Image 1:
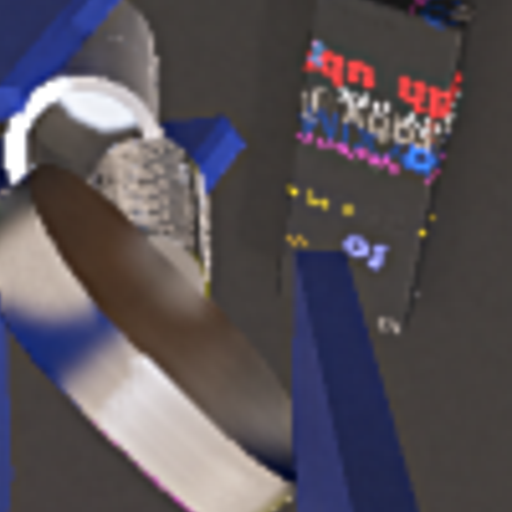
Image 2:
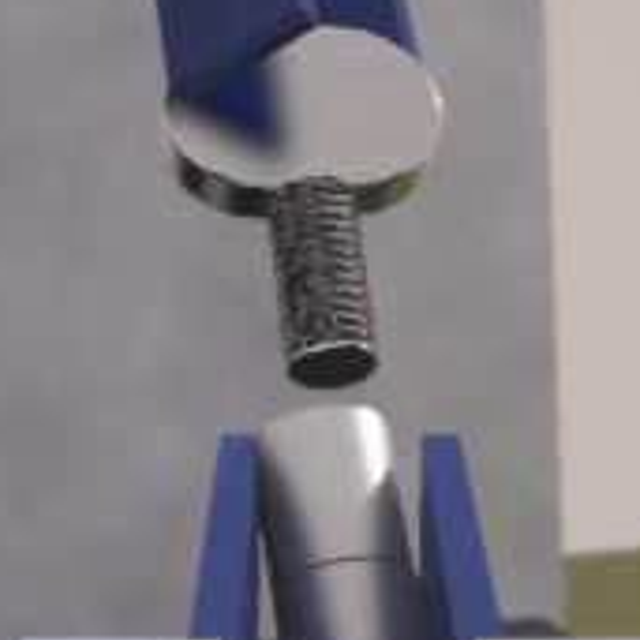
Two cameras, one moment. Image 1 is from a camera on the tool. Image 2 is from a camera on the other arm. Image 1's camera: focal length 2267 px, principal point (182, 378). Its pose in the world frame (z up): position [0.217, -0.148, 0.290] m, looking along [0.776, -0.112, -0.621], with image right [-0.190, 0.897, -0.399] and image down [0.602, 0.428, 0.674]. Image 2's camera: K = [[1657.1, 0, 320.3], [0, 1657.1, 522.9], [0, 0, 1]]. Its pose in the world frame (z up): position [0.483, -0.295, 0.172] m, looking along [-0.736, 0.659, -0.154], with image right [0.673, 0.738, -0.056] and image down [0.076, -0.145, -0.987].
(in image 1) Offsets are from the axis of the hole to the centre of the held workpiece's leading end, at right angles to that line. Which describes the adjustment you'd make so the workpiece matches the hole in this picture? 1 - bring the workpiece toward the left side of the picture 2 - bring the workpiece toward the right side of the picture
1
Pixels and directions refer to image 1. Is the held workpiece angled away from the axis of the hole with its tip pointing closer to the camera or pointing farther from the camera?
closer
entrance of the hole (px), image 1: (83, 152)
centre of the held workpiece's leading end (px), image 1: (147, 190)
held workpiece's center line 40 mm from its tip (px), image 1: (145, 404)
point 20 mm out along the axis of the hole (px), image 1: (81, 226)
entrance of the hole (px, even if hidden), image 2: (318, 441)
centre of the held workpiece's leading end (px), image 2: (333, 369)
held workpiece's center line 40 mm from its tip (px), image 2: (290, 56)
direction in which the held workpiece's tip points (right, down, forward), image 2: [0.12, 0.92, -0.39]
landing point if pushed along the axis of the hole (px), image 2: (349, 458)
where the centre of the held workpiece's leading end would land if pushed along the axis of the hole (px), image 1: (145, 153)
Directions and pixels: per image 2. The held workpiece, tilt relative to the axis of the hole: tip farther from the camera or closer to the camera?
farther
